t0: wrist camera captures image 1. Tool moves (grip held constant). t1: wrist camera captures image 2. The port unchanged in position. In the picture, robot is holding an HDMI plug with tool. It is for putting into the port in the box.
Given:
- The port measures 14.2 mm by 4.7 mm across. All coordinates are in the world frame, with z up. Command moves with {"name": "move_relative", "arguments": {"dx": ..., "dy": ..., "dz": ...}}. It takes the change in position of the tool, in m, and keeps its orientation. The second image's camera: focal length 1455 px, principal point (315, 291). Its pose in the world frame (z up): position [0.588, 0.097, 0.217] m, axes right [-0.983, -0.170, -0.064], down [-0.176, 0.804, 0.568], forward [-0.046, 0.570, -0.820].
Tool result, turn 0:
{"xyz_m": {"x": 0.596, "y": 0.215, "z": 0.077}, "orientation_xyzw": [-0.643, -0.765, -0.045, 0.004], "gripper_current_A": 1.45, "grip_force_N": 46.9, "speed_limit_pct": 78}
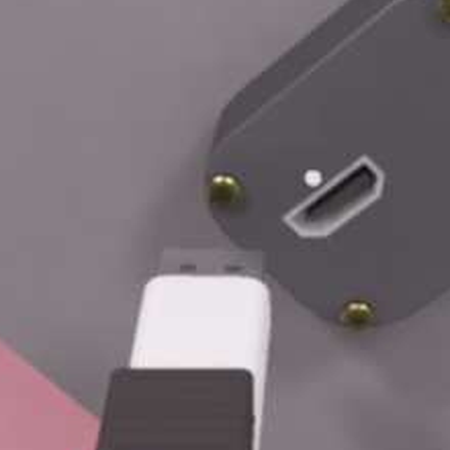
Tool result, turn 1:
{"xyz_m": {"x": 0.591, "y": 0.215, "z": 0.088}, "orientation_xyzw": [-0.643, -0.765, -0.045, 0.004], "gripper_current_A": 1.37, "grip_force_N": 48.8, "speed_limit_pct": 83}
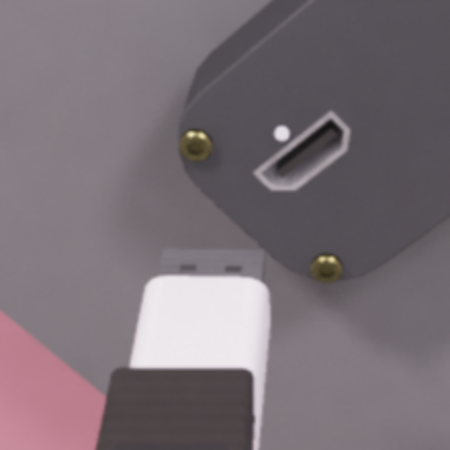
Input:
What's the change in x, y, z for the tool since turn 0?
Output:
{"x": -0.005, "y": 0.000, "z": 0.011}
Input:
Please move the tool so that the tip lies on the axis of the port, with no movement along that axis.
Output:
{"name": "move_relative", "arguments": {"dx": -0.010, "dy": -0.007, "dz": 0.000}}
